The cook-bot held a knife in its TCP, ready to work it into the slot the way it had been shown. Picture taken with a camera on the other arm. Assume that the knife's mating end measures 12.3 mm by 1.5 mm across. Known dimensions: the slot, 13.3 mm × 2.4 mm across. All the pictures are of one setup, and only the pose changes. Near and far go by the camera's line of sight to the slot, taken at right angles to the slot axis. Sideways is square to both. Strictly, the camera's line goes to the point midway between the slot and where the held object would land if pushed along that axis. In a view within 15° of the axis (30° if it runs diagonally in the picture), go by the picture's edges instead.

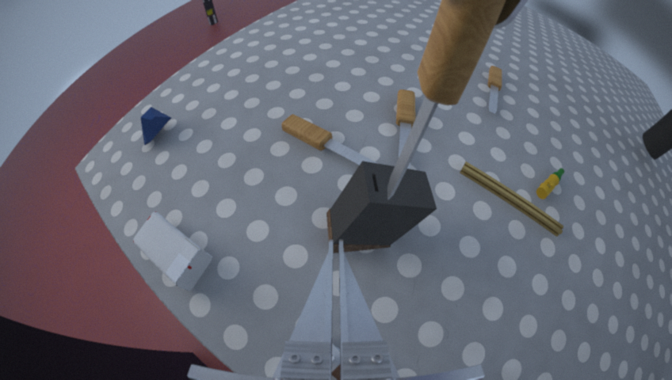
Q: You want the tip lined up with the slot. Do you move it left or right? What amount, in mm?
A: 9.8 mm left

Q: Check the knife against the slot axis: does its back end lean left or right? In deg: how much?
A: 10° left

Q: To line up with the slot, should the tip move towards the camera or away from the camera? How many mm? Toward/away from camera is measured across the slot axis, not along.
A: 9.4 mm away
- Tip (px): (388,193)
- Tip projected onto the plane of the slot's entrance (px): (380,201)

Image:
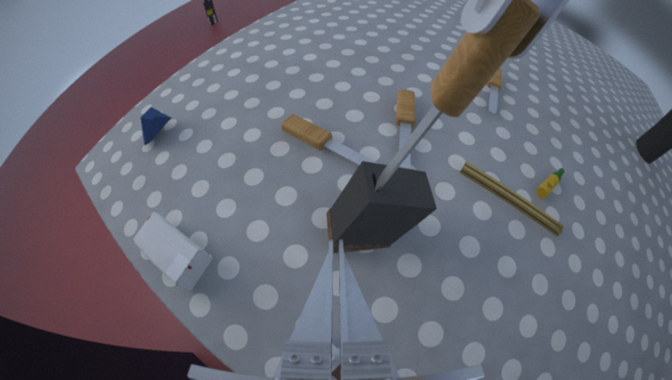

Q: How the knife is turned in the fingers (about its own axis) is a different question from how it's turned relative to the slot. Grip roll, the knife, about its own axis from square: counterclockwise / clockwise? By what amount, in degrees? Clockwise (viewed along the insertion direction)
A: 22° clockwise

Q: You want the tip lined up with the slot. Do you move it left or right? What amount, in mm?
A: 2.0 mm left

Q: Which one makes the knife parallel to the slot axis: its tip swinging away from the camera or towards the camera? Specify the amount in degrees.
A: 2° towards

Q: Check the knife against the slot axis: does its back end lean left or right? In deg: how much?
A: 0°

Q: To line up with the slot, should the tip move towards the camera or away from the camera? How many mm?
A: 2.2 mm away
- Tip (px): (376,186)
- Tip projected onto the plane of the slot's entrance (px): (376,186)

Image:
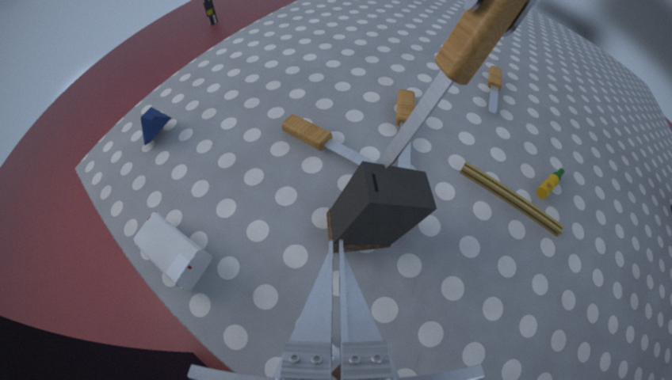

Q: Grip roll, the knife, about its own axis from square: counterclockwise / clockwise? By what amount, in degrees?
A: 19° counterclockwise

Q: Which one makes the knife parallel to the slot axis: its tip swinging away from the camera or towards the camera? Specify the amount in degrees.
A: 5° away

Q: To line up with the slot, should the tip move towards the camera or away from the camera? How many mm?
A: 14.5 mm towards
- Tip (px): (384,163)
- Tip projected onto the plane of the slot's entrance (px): (381,167)

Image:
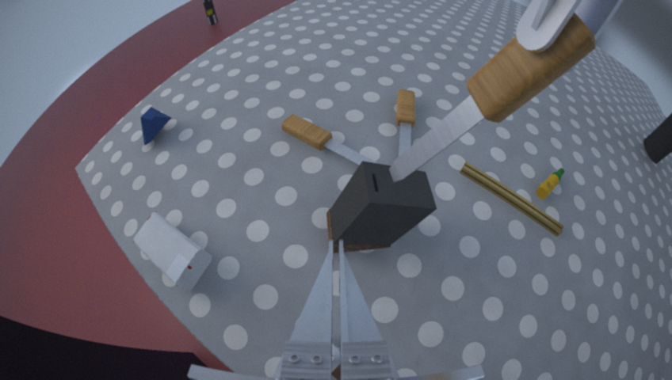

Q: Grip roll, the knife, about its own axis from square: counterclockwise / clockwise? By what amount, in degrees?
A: 15° counterclockwise

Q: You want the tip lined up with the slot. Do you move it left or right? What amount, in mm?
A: 5.1 mm left

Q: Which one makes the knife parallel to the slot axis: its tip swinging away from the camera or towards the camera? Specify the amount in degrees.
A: 3° towards

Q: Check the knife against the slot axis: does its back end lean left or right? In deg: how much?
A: 8° right
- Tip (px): (391,175)
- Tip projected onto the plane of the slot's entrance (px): (384,184)

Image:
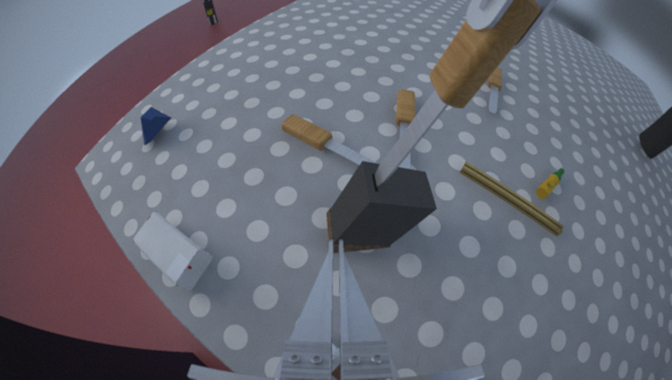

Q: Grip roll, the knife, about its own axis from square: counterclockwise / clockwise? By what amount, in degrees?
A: 0°

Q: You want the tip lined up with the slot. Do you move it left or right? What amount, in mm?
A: 0.0 mm

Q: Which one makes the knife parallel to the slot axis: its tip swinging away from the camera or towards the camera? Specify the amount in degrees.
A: 0°

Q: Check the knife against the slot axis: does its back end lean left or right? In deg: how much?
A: 0°

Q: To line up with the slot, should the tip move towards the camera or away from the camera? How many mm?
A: 0.0 mm
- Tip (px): (376,181)
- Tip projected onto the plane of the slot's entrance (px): (375,182)

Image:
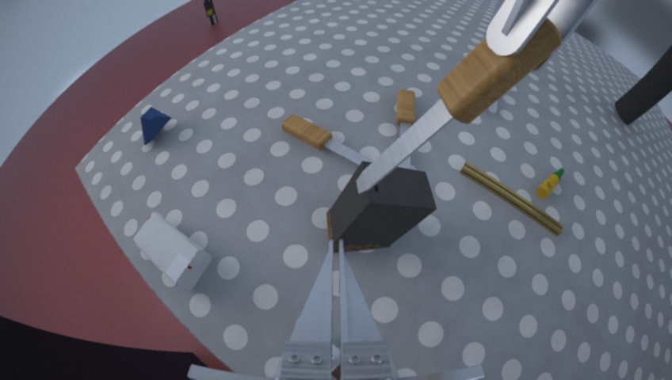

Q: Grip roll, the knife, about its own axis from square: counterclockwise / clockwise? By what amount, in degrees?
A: 7° clockwise

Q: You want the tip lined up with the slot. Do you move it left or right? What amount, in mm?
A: 6.4 mm right

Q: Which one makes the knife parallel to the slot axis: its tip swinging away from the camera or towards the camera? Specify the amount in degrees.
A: 7° away

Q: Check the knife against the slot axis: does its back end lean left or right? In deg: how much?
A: 9° right

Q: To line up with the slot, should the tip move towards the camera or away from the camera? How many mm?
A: 13.1 mm away
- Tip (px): (357,187)
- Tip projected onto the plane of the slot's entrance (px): (356,188)
